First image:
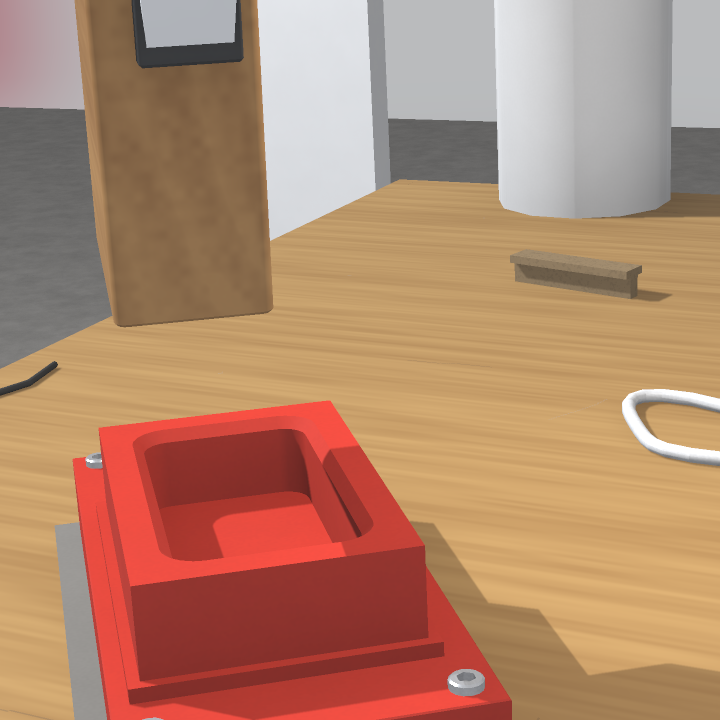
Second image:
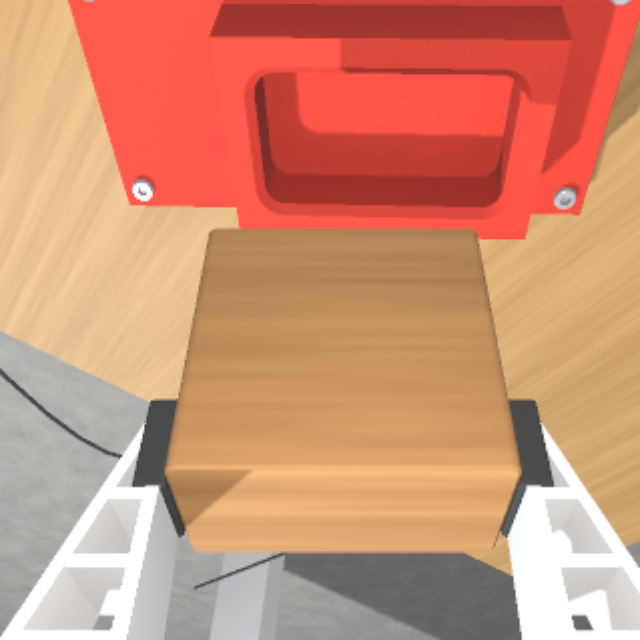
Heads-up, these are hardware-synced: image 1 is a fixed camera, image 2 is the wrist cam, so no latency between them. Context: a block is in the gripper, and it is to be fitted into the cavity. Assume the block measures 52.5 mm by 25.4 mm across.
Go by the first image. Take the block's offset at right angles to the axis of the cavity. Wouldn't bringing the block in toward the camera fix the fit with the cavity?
Yes
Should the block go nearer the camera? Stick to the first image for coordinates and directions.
Yes
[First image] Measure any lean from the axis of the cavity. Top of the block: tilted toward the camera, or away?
Toward
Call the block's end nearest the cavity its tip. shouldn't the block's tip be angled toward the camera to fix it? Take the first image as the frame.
yes
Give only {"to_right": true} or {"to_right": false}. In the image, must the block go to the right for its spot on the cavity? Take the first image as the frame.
{"to_right": true}
